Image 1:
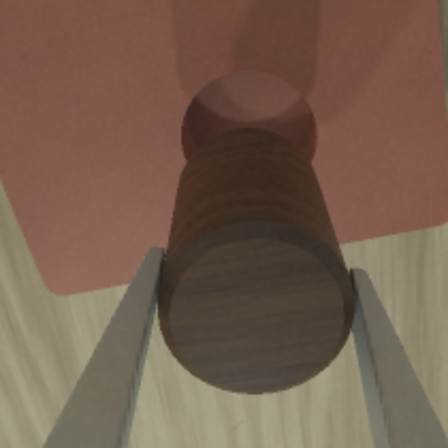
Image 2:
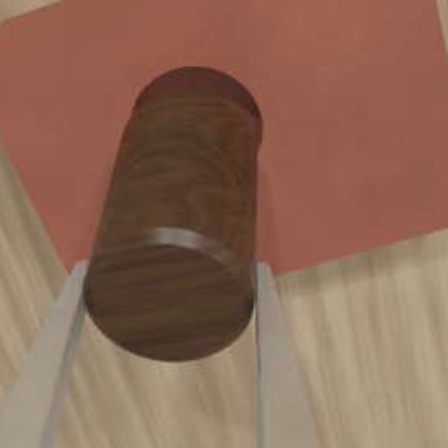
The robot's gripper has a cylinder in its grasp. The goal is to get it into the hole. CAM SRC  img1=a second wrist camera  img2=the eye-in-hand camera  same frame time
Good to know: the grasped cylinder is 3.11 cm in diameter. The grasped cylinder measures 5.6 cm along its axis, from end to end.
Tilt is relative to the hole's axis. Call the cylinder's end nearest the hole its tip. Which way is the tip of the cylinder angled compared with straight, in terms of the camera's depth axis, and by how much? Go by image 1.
Away from the camera, 5°

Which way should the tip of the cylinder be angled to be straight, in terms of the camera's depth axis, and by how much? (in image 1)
Toward the camera, 5°

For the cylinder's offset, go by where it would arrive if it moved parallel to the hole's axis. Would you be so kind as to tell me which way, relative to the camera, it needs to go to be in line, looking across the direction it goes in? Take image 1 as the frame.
Toward the camera

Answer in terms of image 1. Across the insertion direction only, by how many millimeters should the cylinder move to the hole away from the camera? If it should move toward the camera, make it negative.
-4.8 mm
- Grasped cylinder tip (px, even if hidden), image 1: (248, 195)
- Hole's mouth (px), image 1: (249, 139)
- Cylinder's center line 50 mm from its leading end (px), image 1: (255, 300)
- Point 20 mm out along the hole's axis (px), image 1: (248, 171)
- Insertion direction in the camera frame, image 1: [0.00, -0.52, 0.85]
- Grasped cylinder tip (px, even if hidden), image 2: (189, 150)
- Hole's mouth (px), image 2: (196, 130)
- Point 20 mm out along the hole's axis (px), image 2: (192, 165)
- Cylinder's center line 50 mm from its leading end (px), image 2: (170, 285)
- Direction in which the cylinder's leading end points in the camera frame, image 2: [0.02, -0.62, 0.79]
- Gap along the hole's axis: 22.1 mm
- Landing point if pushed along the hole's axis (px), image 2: (194, 112)
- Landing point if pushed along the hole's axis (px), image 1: (249, 157)

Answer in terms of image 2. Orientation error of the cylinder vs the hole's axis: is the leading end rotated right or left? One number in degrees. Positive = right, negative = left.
1

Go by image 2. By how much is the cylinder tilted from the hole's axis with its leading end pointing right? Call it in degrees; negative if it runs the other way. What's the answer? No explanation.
1

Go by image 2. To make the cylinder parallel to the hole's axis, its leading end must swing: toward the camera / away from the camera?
Away

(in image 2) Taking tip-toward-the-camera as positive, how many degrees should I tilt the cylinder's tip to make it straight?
-5 degrees
